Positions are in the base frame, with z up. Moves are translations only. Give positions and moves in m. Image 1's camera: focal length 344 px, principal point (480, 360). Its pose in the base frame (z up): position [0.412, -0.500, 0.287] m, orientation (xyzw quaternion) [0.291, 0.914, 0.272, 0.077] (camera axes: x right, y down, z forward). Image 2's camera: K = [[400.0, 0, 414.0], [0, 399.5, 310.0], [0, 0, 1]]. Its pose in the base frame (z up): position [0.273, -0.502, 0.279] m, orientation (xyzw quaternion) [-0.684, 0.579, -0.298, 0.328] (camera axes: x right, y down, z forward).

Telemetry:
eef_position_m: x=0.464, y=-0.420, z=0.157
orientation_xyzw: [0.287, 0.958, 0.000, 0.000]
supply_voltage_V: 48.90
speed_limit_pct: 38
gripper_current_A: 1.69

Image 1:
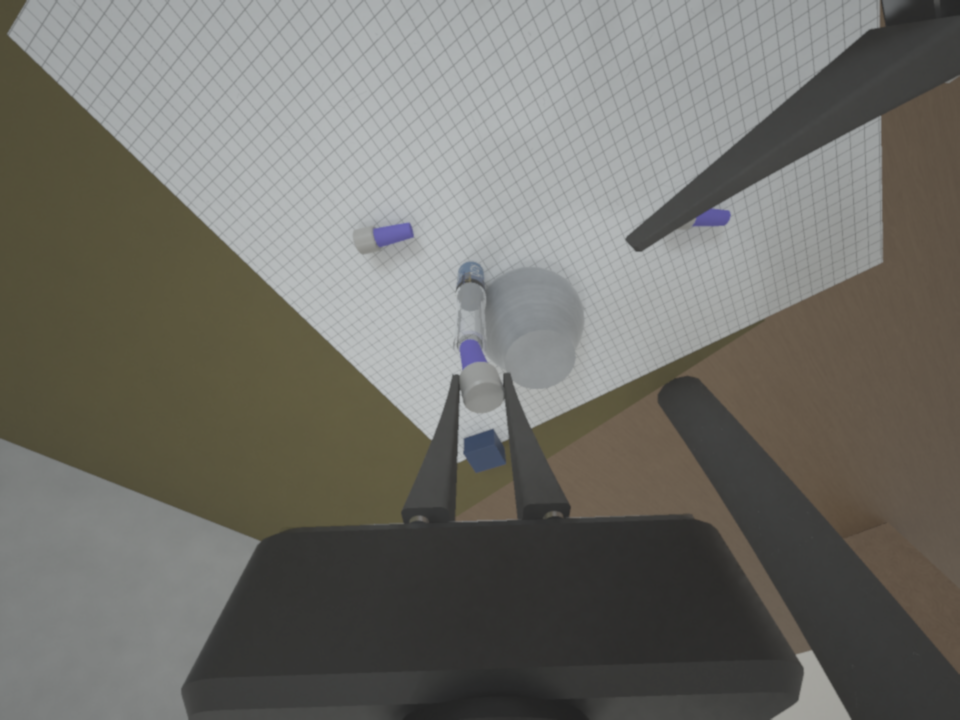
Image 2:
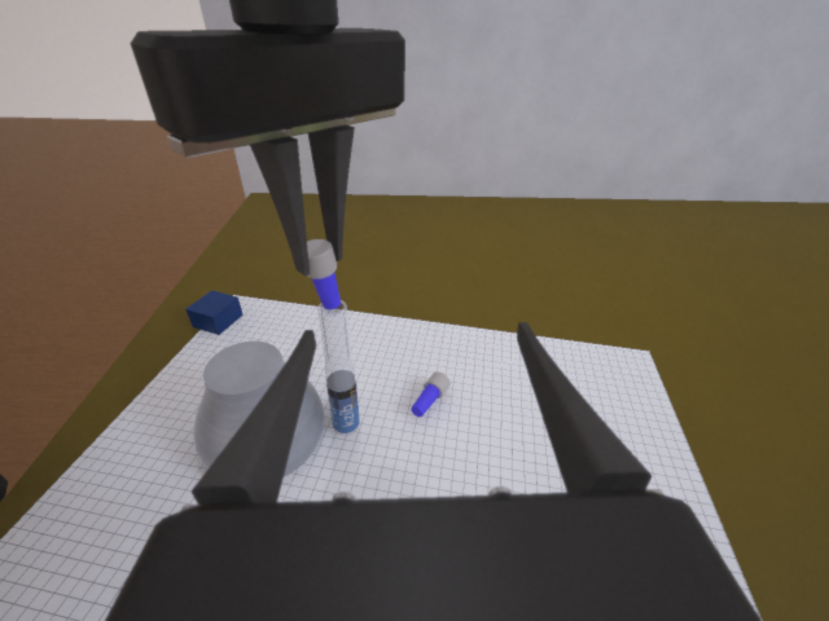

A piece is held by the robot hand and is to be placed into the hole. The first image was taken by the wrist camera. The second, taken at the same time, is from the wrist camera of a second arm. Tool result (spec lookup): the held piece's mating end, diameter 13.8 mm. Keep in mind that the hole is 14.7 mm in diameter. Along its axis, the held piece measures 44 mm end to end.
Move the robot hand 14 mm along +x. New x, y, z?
x=0.478, y=-0.420, z=0.157
